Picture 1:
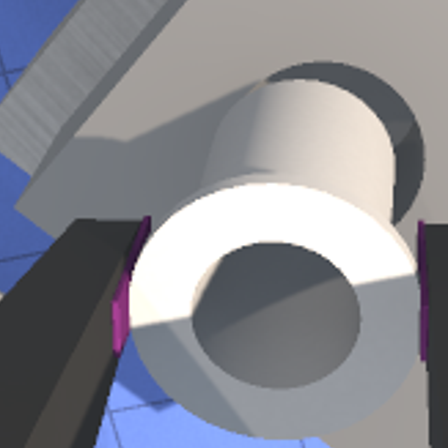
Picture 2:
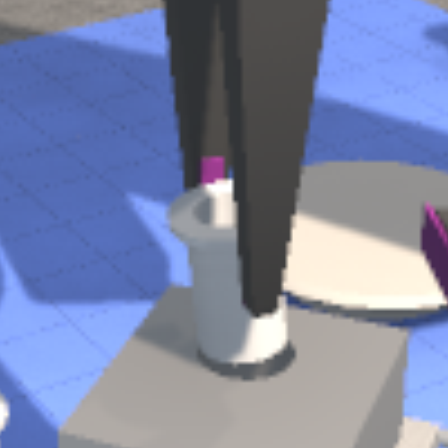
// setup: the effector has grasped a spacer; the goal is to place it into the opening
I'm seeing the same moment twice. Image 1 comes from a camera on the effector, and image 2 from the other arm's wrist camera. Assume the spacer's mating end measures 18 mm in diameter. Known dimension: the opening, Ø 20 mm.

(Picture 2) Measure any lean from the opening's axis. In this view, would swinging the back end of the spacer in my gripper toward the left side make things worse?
Yes
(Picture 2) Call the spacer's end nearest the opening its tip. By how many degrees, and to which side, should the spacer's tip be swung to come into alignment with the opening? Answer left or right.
6 degrees, left
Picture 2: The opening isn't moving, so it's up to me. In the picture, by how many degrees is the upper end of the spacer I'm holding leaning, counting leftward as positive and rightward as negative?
6°
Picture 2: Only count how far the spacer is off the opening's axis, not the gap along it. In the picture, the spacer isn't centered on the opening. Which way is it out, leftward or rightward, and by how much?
Leftward, 0.7 mm
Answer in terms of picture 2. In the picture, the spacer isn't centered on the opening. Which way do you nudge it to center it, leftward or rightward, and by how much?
Rightward, 0.7 mm
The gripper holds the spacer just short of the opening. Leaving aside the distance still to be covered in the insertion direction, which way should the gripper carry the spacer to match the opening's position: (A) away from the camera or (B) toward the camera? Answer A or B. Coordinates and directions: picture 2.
B
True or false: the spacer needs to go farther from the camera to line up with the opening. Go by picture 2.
False
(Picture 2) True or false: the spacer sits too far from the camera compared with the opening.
True
